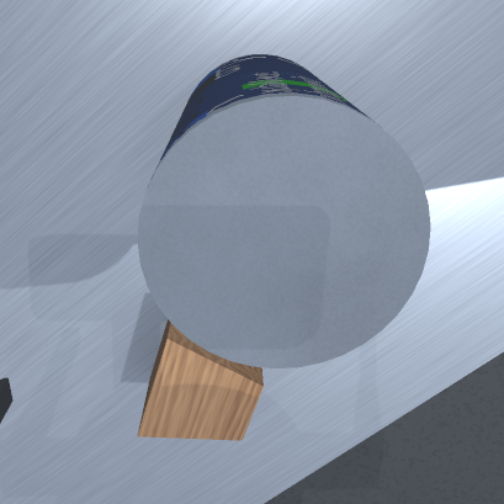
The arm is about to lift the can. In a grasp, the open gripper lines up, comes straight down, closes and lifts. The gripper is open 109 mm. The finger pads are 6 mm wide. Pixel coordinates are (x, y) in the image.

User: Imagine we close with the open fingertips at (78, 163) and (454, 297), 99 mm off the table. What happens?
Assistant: It's held firmly, and lifts cleanly.
